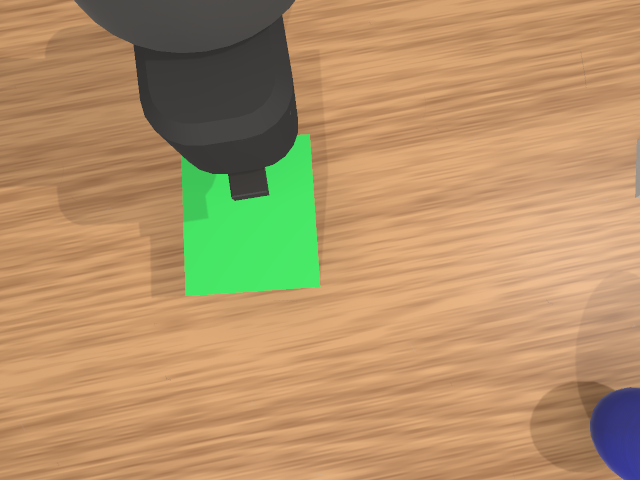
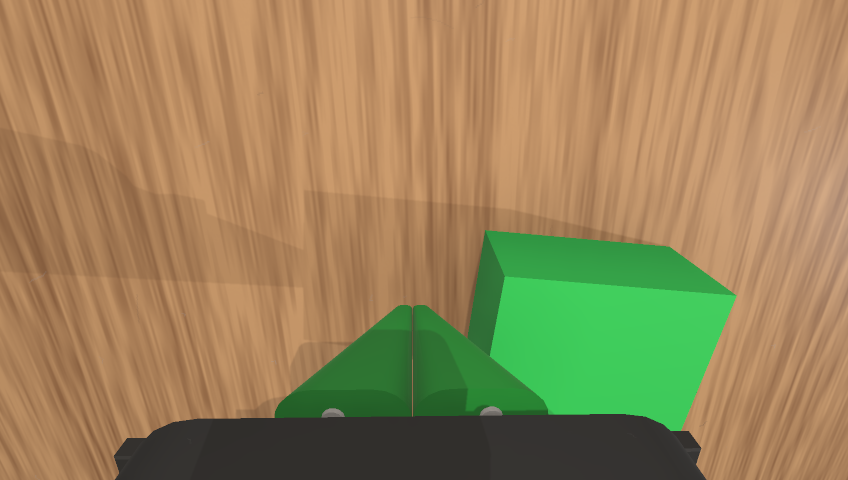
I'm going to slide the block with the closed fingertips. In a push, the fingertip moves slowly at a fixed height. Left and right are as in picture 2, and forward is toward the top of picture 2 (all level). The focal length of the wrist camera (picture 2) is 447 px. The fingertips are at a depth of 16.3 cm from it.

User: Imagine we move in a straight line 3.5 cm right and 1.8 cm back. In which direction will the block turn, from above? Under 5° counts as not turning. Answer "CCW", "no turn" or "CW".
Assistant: CCW

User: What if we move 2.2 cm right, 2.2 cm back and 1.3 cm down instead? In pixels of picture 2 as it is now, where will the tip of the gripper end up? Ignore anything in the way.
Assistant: (467, 346)

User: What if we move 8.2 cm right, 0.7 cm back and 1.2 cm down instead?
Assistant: (617, 314)

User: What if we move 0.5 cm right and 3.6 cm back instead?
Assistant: (425, 396)
